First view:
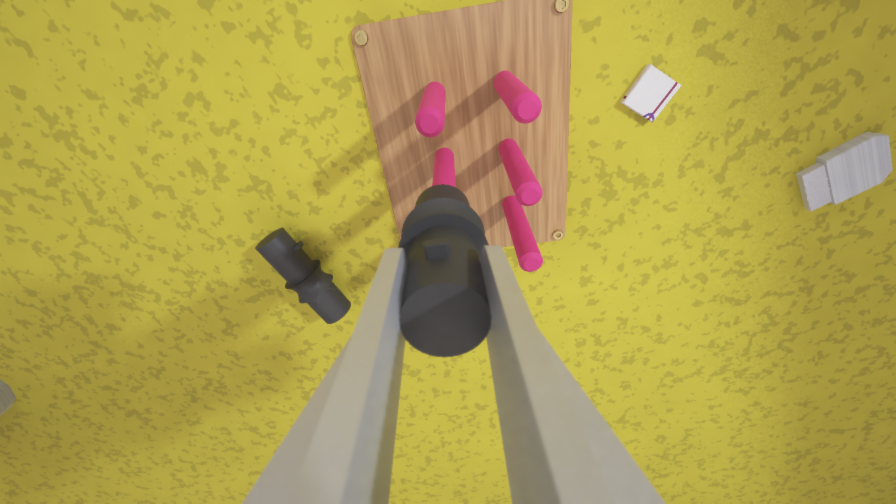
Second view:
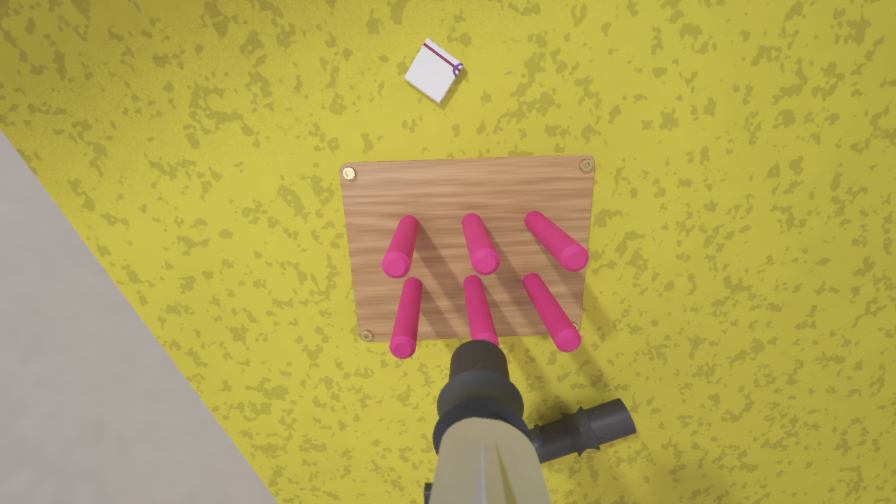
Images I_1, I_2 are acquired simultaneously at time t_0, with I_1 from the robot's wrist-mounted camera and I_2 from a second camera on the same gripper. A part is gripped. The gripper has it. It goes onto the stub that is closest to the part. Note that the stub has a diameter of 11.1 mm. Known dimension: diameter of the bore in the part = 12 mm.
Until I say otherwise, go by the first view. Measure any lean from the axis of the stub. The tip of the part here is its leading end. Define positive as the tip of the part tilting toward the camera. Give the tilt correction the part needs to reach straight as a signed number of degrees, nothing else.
5

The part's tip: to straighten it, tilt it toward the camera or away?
Toward, by 5°.

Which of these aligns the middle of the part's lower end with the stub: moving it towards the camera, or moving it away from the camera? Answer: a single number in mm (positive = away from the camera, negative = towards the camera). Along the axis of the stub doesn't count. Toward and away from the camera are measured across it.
+4.4

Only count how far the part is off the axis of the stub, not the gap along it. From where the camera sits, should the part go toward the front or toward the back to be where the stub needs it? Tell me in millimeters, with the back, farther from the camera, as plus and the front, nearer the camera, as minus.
+4.4 mm
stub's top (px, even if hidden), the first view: (443, 207)
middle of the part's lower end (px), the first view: (442, 210)
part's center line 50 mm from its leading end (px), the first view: (444, 278)
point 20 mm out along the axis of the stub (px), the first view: (442, 230)
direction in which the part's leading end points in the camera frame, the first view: [-0.02, -0.46, 0.89]
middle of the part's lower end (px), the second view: (478, 364)
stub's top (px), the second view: (486, 346)
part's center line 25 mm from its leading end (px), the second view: (480, 409)
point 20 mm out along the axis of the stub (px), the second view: (492, 377)
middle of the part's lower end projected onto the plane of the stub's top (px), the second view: (475, 346)
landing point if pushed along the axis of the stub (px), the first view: (442, 197)

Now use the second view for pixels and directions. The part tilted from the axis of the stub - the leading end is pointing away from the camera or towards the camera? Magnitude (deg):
away, 3 degrees

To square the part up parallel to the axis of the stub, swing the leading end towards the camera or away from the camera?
towards
